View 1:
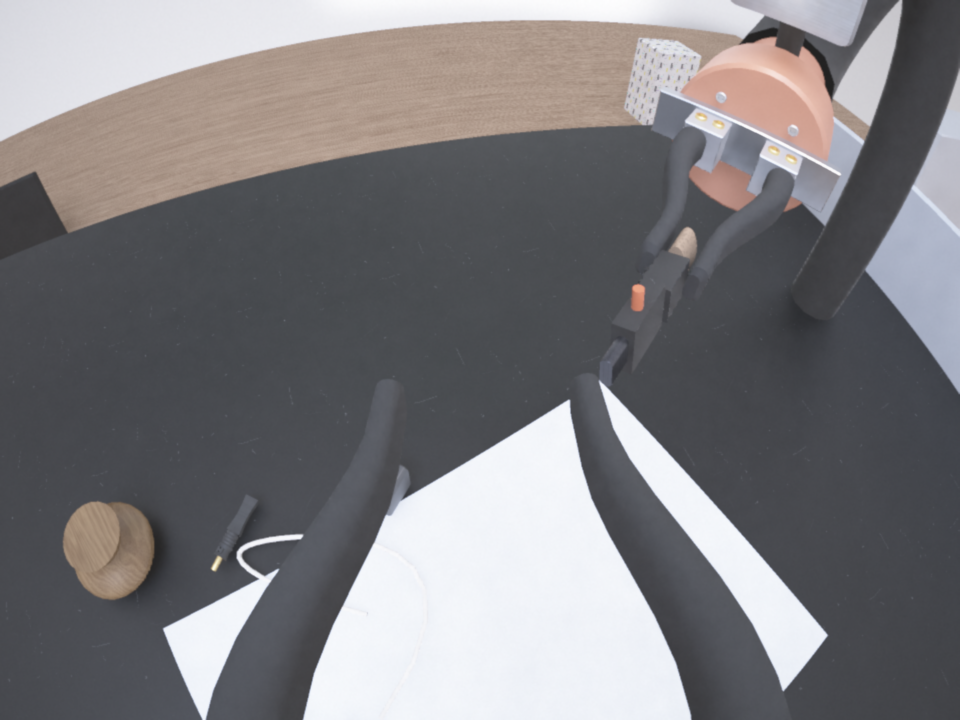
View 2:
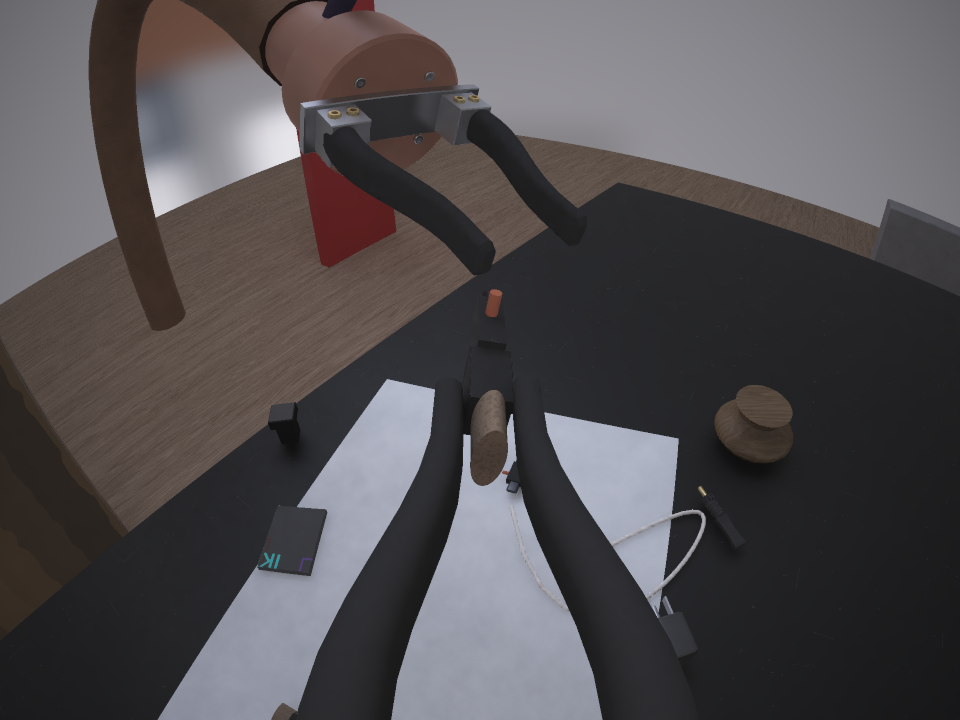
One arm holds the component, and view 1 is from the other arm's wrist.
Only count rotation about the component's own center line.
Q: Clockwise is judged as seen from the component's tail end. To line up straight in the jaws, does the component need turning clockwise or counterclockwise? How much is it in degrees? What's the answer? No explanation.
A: 12° counterclockwise
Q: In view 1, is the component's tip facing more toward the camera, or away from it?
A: Toward
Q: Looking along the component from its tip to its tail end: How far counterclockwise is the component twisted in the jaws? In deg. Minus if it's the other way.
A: +12
